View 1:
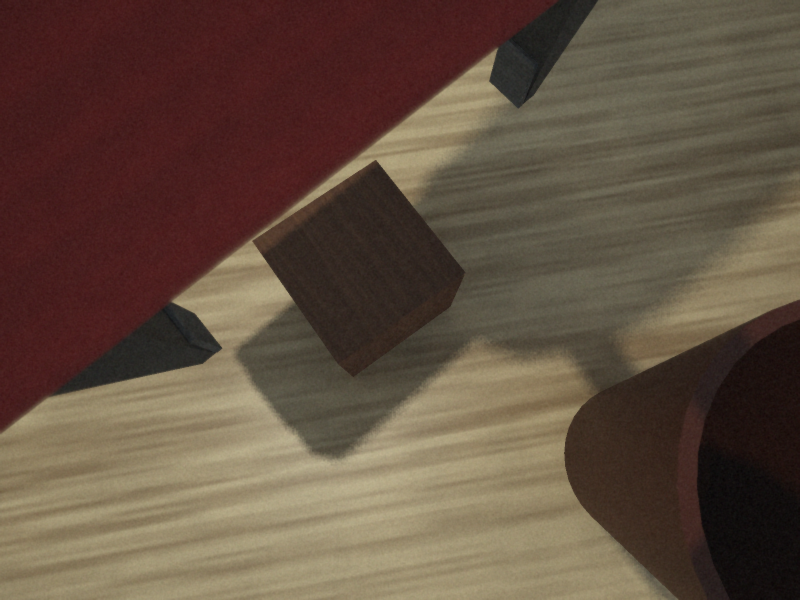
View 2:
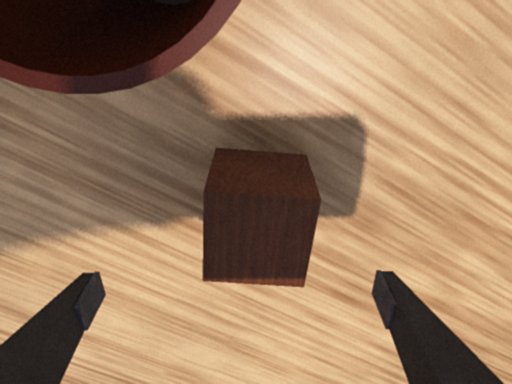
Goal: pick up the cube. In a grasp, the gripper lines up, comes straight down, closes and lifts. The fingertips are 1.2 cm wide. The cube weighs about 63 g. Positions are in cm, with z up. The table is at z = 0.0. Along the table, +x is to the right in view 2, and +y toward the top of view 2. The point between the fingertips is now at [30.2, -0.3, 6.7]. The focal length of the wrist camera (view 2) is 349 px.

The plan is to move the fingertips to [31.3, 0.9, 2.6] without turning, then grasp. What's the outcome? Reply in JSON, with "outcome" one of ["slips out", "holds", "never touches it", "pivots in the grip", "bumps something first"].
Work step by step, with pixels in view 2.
Open fingertips: [155, 203] and [376, 202]
Their height above the table: 2.6 cm
Way in: clear.
The fingers overlap it by 2.1 cm from their tips.
Width at the pads: 4.8 cm
Once gripped, the pads press on it about 5° from head-on.
Weight: about 63 g
Center of mass: [257, 214], 0.8 cm horizontally from the middle of where it's gripped
The pads can hold that.
Answer: {"outcome": "holds"}

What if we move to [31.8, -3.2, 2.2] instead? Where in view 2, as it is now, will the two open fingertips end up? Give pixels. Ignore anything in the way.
[177, 263] and [371, 262]
